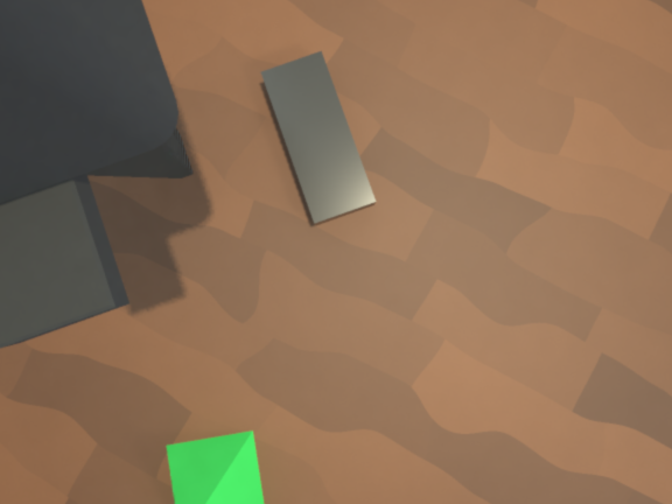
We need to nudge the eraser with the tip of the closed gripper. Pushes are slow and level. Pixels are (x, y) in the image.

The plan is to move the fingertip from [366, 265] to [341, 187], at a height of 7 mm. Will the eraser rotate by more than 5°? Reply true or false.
false
